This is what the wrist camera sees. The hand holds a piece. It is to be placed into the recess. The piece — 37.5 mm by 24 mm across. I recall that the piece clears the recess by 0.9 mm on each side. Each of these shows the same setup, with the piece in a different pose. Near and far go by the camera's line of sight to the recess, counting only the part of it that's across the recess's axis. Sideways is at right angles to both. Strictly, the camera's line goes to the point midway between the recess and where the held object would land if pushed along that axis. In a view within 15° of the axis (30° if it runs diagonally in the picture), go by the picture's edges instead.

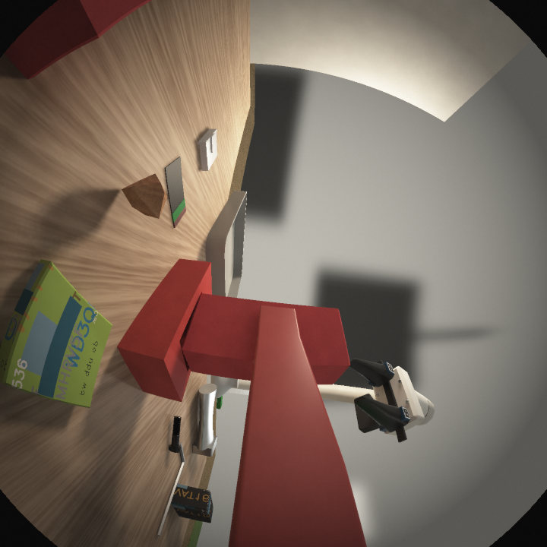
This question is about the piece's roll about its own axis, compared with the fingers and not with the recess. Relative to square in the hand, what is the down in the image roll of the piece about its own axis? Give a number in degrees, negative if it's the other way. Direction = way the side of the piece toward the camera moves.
15
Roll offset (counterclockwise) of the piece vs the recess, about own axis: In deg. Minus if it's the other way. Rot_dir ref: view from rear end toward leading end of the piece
8
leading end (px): x=194, y=331
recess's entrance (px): x=194, y=330

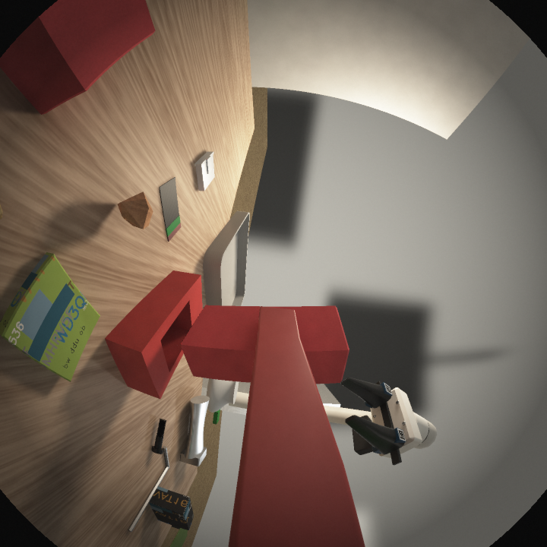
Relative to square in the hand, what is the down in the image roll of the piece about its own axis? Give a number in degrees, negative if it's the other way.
0
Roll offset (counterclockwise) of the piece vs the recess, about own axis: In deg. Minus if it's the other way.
-1
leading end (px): x=197, y=339
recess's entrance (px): x=179, y=335

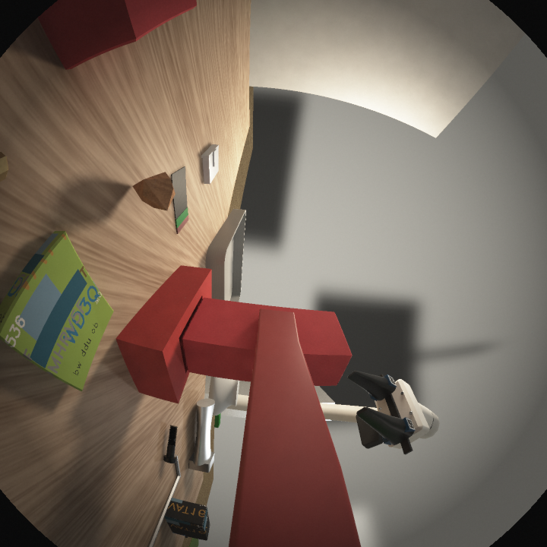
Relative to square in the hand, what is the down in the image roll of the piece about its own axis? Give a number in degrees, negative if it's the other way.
0
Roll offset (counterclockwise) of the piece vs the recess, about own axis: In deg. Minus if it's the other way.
0
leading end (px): x=194, y=332
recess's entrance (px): x=193, y=332

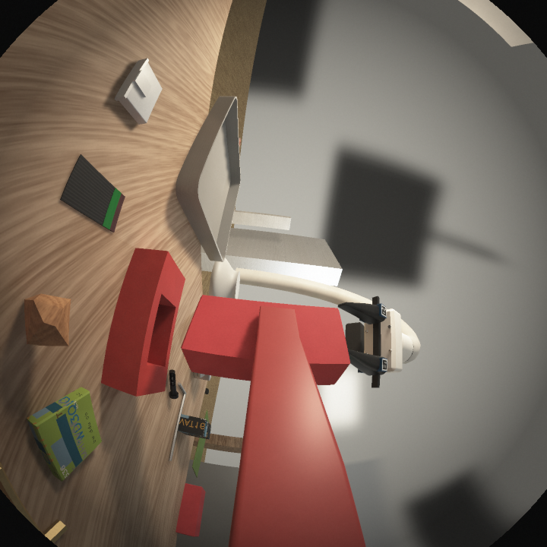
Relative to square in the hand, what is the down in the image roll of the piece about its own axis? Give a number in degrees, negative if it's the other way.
13
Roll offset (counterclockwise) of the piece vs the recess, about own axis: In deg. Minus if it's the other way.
-28
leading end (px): x=194, y=332
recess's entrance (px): x=162, y=333

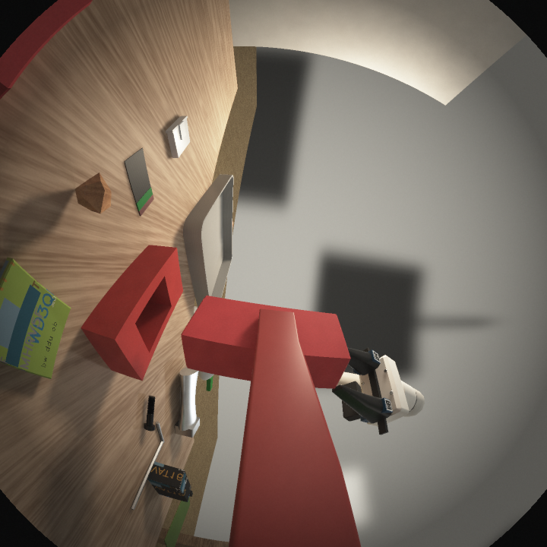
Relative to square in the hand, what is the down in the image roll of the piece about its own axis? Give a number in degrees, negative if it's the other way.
0
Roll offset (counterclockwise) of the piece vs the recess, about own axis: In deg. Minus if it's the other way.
-11
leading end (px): x=195, y=329
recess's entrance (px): x=156, y=313

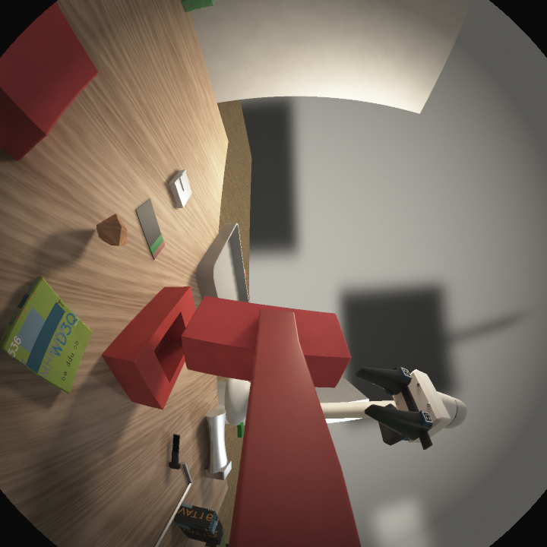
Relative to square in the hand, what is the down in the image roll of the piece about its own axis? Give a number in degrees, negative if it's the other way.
0
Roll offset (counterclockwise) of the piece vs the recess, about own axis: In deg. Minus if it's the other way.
2
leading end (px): x=194, y=330
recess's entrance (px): x=174, y=345

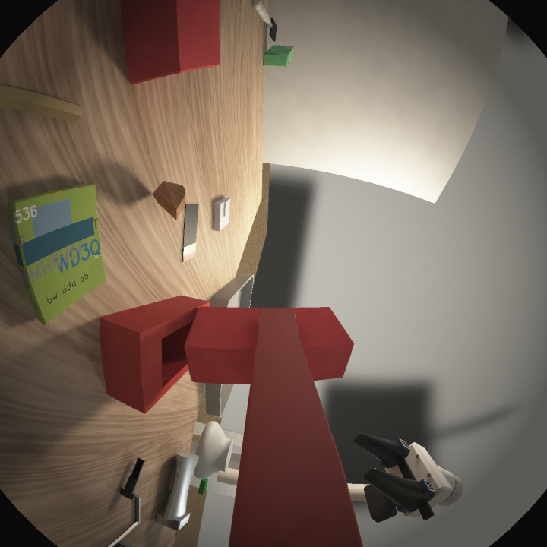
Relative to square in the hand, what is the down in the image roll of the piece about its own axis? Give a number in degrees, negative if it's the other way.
-5
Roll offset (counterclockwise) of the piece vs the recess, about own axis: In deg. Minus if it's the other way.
18
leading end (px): x=194, y=341
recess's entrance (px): x=180, y=350

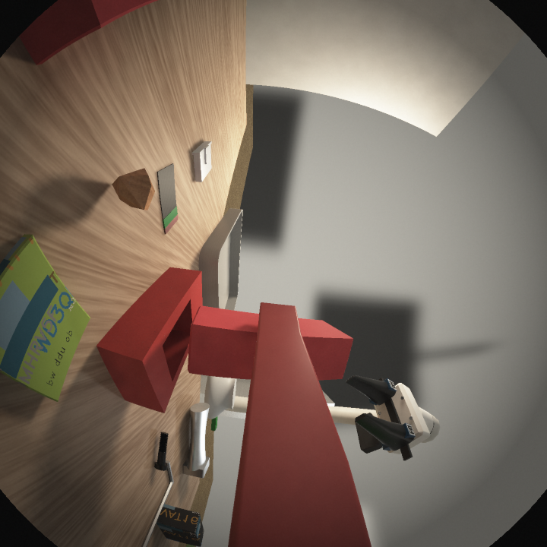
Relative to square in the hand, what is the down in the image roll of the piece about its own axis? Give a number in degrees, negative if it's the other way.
-22
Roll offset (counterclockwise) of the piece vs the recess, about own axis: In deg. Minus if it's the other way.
-22
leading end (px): x=193, y=335
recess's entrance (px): x=180, y=338
